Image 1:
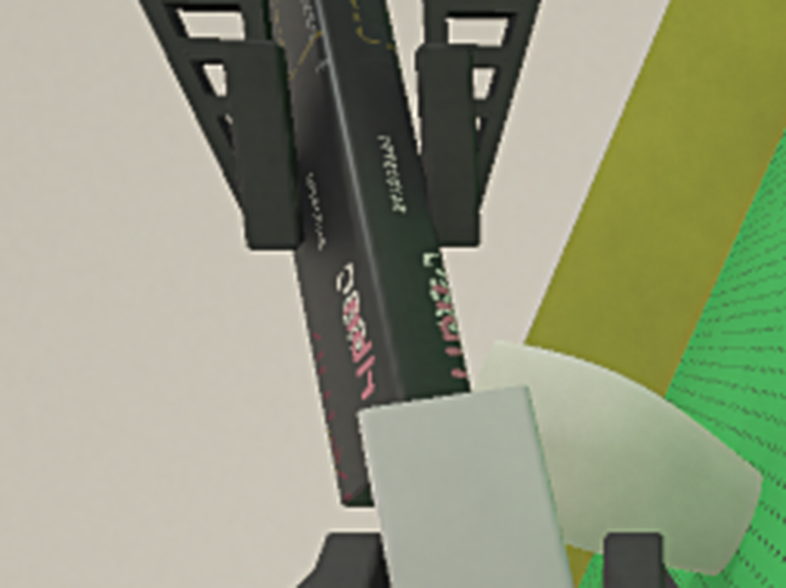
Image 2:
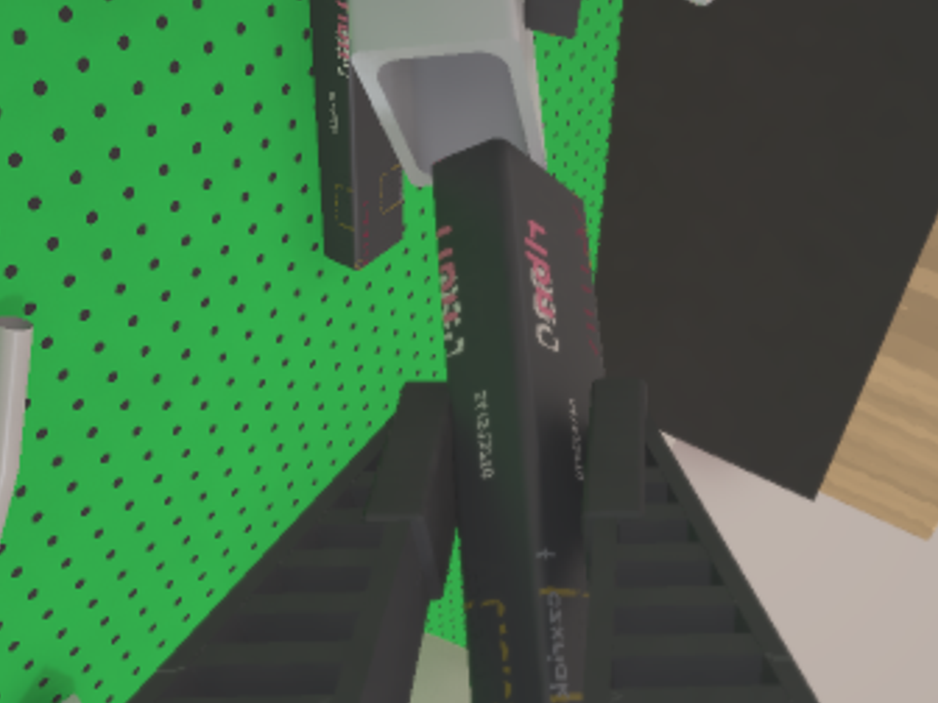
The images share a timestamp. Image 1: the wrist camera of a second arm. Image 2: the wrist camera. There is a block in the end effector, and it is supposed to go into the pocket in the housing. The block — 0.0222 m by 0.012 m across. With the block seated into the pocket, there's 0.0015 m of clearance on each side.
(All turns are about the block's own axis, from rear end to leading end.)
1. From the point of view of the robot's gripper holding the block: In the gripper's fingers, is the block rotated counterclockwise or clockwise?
Counterclockwise

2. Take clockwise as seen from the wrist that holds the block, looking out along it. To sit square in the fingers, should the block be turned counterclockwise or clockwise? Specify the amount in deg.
25.7° clockwise

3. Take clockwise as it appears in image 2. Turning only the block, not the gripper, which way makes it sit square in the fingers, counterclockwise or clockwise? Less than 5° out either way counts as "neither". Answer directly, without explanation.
Clockwise
